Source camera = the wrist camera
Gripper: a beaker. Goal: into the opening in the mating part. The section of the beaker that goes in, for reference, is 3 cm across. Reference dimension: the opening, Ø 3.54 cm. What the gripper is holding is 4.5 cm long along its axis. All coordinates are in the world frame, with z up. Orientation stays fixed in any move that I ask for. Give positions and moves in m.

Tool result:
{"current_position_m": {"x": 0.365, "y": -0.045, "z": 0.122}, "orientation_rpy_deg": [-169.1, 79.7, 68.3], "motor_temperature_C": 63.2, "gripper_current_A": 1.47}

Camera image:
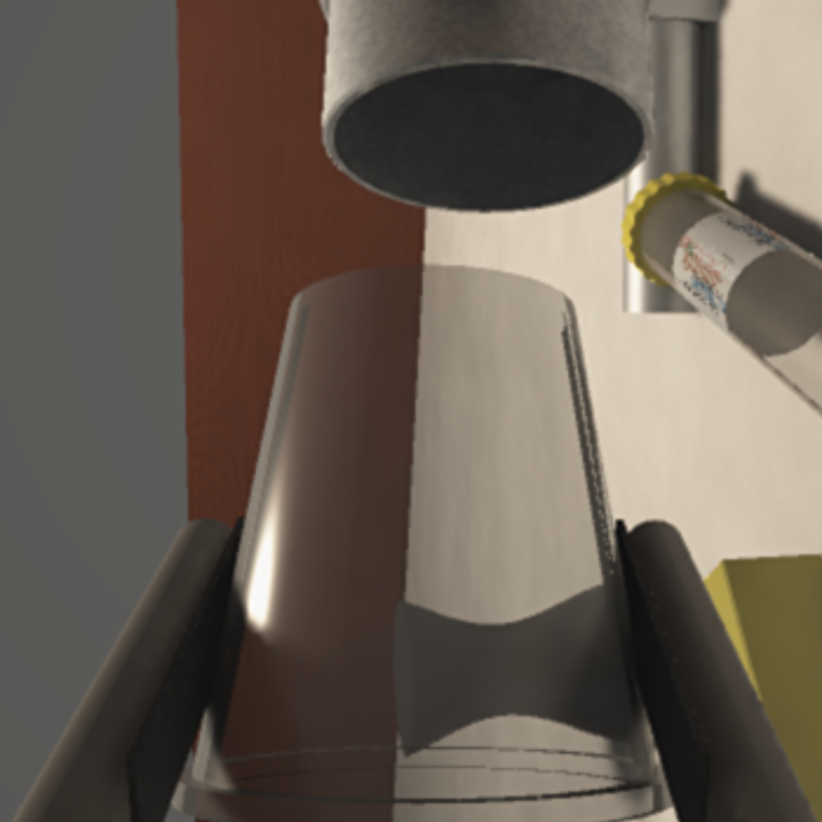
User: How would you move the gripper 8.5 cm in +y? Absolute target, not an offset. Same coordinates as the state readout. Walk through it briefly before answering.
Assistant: Now at {"x": 0.365, "y": -0.045, "z": 0.122}
Move by {"x": 0.000, "y": 0.085, "z": 0.000}
x: 0.365 + 0.000 = 0.365
y: -0.045 + 0.085 = 0.040
z: 0.122 + 0.000 = 0.122
So: {"x": 0.365, "y": 0.040, "z": 0.122}

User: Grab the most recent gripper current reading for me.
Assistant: 1.47 A
